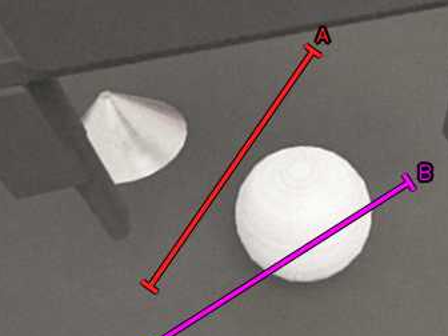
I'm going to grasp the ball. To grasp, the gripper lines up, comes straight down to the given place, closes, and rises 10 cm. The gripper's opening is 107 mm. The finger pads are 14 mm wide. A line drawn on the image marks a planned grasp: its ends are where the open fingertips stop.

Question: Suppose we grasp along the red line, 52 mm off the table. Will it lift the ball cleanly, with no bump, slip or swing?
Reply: No
